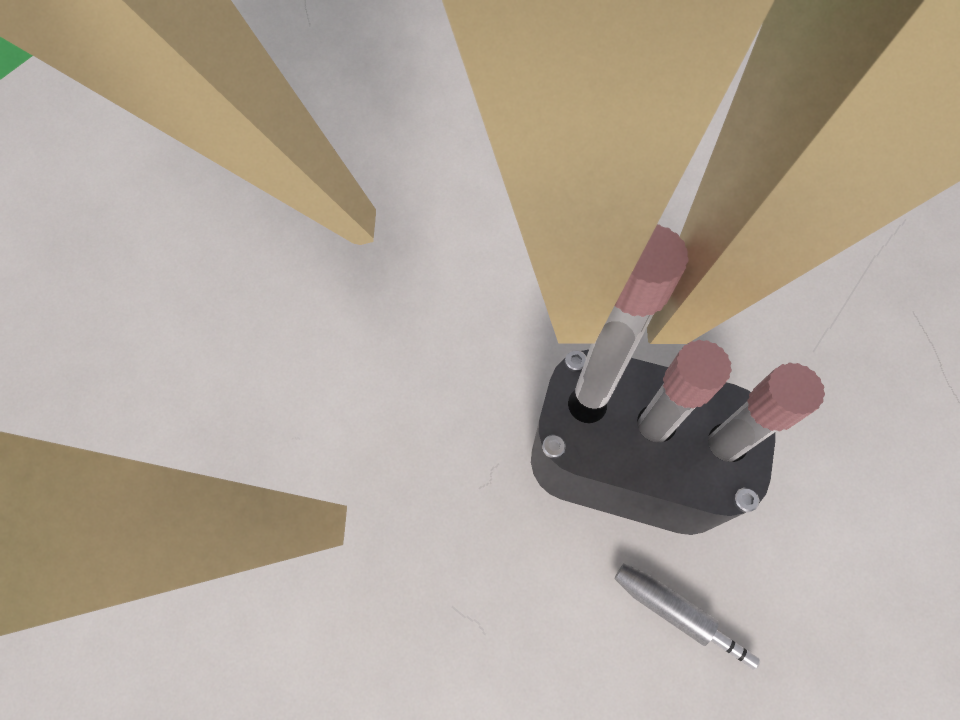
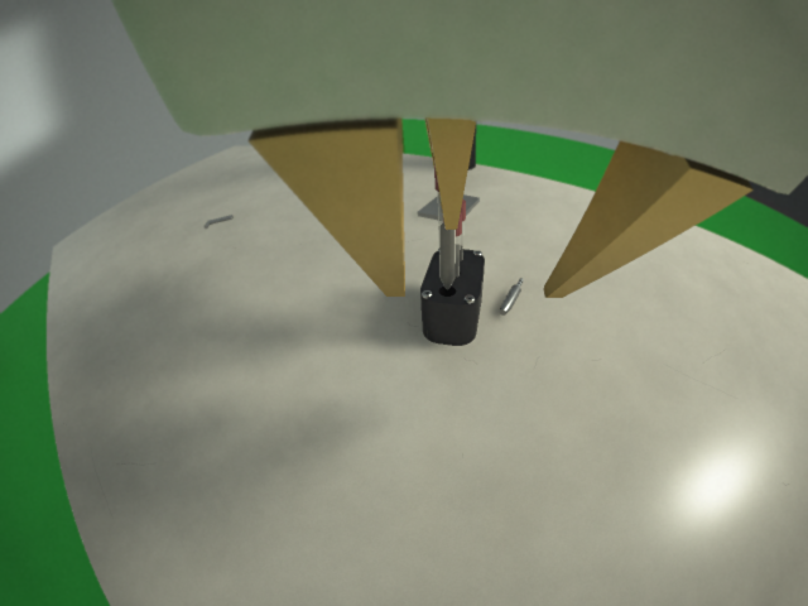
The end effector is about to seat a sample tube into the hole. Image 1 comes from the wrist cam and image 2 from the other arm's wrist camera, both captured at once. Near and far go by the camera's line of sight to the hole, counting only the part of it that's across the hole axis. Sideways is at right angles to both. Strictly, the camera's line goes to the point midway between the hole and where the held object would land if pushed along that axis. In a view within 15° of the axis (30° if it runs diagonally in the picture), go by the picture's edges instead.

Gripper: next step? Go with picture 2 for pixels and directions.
It's lined up and straight, so push it straight in.
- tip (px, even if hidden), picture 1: (588, 401)
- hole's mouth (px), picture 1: (587, 404)
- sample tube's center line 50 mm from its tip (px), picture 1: (624, 318)
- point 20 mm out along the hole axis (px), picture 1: (599, 377)
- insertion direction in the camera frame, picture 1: [0.02, 0.39, 0.92]
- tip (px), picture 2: (447, 288)
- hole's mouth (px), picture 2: (447, 291)
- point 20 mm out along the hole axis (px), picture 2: (447, 263)
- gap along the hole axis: 2.2 mm
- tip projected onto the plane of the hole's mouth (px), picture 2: (447, 291)
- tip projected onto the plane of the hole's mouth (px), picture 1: (587, 404)
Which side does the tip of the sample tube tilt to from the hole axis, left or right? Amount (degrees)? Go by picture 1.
0°
